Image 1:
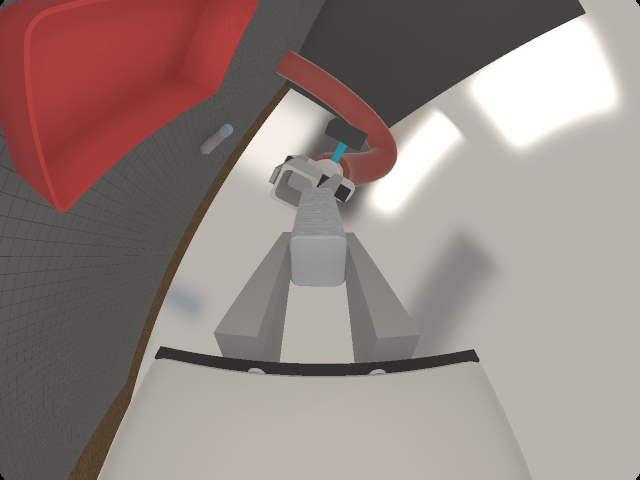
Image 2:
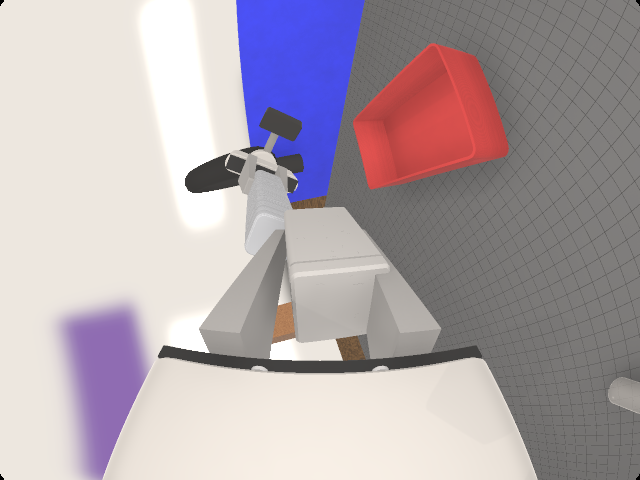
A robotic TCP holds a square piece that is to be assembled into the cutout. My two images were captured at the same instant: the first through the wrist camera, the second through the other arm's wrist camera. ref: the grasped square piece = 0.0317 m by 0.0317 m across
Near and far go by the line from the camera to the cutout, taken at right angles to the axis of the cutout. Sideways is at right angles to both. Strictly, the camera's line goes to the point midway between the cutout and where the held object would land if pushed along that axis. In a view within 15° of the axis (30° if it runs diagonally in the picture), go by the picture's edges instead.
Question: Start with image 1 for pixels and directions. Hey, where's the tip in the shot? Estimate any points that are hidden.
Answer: (317, 202)
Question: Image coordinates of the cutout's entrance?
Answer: (293, 188)
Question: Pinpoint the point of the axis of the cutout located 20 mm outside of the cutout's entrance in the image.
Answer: (289, 193)
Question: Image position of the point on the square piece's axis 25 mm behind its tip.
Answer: (317, 209)
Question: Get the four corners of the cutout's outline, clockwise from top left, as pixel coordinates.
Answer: (285, 167), (314, 182), (300, 209), (272, 195)
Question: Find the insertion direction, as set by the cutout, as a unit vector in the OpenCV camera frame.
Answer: [0.08, -0.41, 0.91]
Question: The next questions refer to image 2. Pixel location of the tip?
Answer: (272, 240)
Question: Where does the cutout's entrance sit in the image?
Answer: (315, 236)
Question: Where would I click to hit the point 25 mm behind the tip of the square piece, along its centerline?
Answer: (270, 224)
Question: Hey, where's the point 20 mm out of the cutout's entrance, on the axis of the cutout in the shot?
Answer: (311, 224)
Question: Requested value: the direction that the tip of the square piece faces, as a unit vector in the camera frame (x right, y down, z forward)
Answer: [0.24, 0.48, -0.84]
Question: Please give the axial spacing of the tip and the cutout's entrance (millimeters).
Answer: 1.6
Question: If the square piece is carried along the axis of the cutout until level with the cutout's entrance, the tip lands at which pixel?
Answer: (272, 241)
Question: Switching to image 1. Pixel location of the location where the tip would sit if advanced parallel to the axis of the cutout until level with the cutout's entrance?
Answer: (317, 202)
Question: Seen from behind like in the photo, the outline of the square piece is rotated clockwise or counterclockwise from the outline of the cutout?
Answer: counterclockwise
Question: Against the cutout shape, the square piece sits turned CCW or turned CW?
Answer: CCW
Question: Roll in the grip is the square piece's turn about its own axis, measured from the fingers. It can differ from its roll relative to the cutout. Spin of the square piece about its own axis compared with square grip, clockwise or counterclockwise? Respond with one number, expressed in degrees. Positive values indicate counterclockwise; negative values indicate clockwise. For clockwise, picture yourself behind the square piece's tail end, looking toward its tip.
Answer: 0
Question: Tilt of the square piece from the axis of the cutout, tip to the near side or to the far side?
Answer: far side
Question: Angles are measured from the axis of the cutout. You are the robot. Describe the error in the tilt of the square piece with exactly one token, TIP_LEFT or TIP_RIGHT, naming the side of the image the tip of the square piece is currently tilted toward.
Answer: TIP_LEFT
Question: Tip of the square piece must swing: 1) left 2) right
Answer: 2
